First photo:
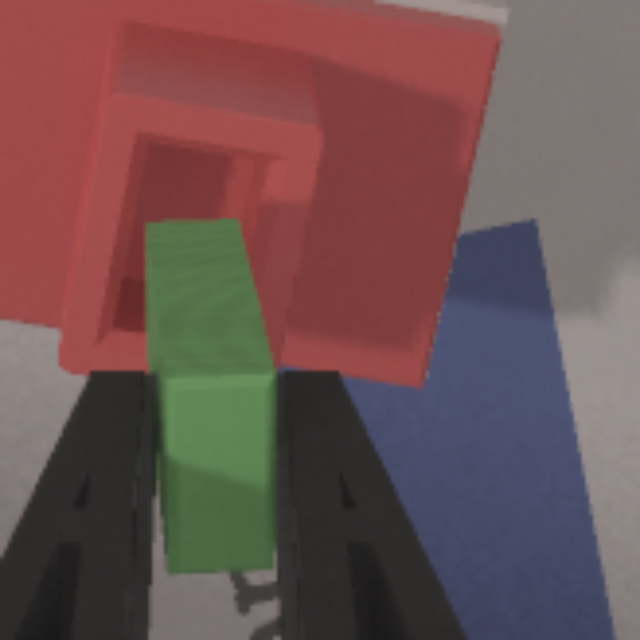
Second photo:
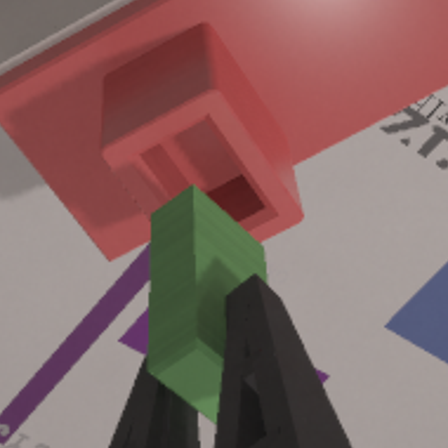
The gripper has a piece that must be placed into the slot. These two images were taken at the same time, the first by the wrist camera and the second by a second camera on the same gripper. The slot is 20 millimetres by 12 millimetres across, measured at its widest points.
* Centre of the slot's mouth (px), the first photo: [190, 252]
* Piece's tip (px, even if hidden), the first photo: [191, 300]
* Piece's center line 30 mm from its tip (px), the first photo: [219, 466]
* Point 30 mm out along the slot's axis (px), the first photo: [194, 406]
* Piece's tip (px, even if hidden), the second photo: [208, 227]
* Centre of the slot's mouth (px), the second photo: [204, 186]
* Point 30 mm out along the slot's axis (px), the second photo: [216, 315]
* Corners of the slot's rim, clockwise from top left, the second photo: [139, 159], [204, 124], [267, 213], [203, 246]
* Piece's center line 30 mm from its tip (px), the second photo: [214, 381]
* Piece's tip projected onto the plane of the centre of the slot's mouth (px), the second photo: [204, 186]
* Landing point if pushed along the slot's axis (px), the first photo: [190, 252]
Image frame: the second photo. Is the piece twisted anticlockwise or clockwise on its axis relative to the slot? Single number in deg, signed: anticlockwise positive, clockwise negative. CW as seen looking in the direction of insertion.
11
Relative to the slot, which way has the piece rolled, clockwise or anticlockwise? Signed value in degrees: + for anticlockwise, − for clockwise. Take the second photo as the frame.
11
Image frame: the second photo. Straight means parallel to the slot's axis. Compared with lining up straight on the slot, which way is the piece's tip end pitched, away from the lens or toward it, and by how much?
Toward the lens, 3°
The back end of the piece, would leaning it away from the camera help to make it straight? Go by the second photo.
No
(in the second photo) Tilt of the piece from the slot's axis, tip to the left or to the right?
Right
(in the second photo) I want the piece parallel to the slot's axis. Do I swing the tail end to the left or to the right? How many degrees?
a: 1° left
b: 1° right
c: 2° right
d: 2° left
c
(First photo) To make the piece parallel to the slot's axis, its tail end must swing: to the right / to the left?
Left
